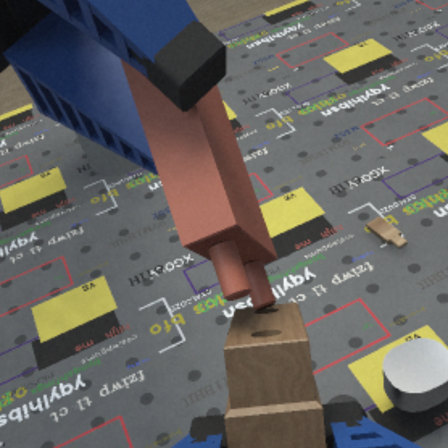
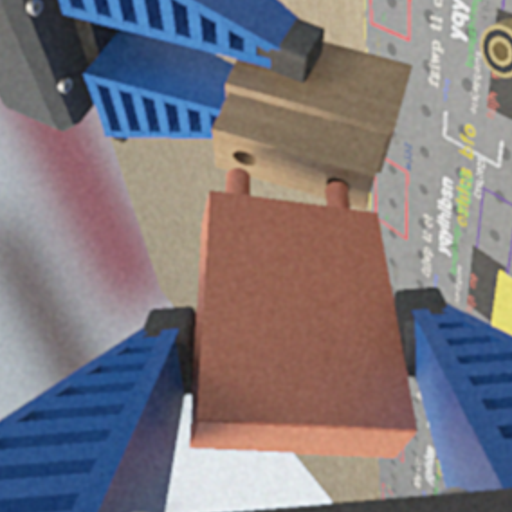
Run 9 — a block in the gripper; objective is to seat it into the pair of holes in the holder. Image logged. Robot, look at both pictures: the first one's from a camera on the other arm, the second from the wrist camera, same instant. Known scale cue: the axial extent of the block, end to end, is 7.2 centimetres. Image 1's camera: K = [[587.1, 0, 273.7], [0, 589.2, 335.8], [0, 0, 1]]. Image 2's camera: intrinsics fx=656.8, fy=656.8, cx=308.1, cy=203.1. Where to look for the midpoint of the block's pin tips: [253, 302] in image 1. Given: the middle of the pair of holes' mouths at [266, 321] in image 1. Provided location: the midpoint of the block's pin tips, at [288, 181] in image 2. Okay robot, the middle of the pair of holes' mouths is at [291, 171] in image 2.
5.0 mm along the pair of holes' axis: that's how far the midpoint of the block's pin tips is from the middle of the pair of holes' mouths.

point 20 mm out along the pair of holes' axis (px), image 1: [257, 240]
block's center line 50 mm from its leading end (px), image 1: [191, 121]
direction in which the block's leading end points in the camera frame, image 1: [0.32, 0.94, -0.11]
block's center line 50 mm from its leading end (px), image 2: [297, 343]
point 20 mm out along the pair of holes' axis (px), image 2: [268, 232]
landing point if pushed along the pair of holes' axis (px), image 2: [293, 167]
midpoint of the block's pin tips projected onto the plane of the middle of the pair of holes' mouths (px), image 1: [255, 321]
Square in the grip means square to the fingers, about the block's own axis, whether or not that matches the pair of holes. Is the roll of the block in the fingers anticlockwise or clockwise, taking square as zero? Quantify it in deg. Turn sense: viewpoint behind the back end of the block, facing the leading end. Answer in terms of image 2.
clockwise, 17°
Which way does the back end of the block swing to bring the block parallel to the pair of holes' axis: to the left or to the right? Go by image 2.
left
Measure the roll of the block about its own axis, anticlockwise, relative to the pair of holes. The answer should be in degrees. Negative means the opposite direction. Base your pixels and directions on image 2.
-9
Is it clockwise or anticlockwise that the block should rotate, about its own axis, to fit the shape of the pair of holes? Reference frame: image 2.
anticlockwise
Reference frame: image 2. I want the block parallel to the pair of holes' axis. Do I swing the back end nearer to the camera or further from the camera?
further
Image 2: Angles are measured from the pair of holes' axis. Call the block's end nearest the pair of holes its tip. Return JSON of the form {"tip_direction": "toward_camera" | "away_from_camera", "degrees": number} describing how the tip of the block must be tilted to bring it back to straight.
{"tip_direction": "toward_camera", "degrees": 17}
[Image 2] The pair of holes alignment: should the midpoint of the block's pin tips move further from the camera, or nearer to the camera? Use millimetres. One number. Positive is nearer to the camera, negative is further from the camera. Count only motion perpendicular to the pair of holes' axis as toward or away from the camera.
-2.7
